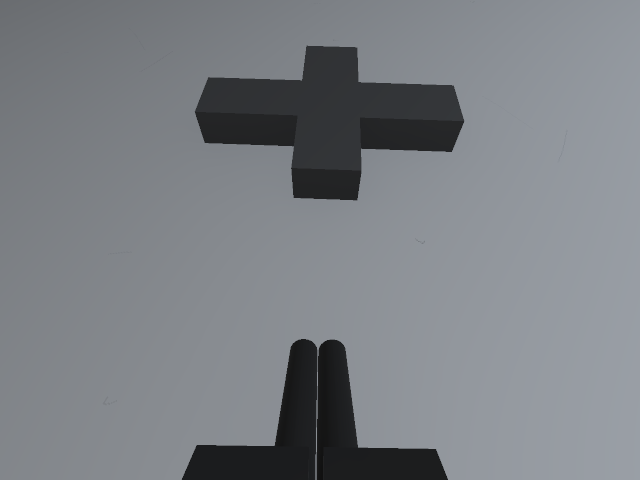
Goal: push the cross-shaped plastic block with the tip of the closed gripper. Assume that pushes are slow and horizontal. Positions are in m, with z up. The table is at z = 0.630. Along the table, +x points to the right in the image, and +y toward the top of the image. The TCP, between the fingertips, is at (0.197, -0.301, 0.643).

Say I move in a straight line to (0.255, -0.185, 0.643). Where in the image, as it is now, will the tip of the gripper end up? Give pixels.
(444, 109)

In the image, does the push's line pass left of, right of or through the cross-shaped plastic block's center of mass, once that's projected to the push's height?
Right of it

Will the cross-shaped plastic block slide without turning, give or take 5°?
No
